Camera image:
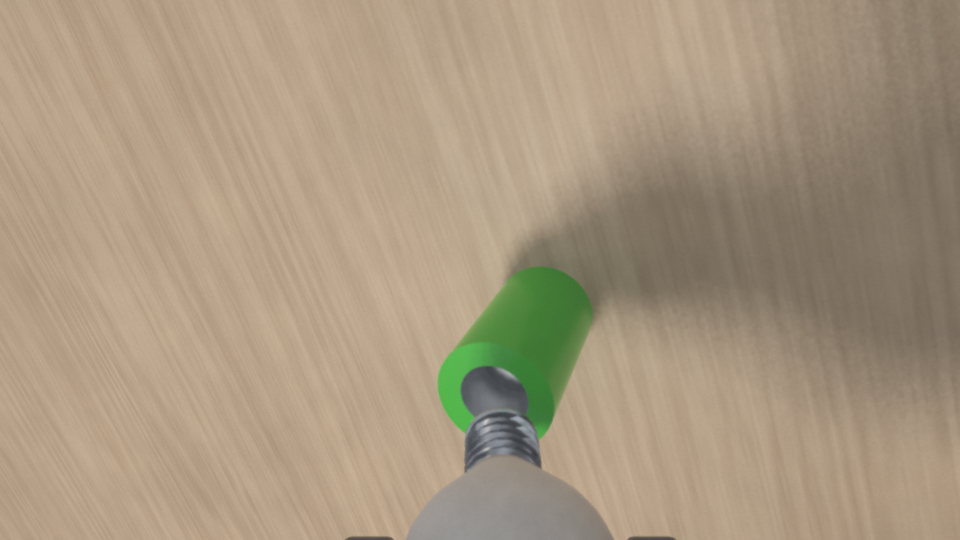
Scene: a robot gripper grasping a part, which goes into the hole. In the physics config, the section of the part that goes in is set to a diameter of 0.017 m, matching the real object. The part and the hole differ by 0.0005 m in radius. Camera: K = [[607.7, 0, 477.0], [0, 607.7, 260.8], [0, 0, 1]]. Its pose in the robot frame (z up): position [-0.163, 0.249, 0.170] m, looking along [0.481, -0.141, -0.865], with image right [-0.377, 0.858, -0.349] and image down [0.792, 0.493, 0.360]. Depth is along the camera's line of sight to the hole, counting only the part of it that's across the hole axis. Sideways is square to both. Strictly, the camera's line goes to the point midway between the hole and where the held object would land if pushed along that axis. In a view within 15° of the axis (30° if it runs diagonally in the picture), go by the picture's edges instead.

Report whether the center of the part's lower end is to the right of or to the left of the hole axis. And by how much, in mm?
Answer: 5.9 mm right
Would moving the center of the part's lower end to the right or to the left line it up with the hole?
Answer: Left
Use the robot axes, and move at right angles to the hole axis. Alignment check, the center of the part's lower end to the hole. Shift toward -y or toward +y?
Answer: -y
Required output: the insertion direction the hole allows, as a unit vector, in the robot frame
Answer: [0.00, 0.00, -1.00]
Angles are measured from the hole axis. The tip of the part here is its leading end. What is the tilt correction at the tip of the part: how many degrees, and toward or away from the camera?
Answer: 8° toward the camera
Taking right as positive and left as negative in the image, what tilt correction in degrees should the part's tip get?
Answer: 19°
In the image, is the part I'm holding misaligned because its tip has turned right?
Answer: No
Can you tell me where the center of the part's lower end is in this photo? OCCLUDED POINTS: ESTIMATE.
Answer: [501, 436]
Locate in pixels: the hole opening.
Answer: [493, 397]
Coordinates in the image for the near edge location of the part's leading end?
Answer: [514, 410]
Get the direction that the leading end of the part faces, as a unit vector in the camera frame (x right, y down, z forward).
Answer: [0.00, -0.38, 0.93]
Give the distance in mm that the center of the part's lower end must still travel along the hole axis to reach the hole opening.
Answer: 11.4 mm
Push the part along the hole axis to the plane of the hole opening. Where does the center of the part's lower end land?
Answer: [515, 407]
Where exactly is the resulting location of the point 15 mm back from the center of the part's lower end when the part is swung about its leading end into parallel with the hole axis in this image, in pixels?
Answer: [478, 479]
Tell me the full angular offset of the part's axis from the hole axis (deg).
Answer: 20
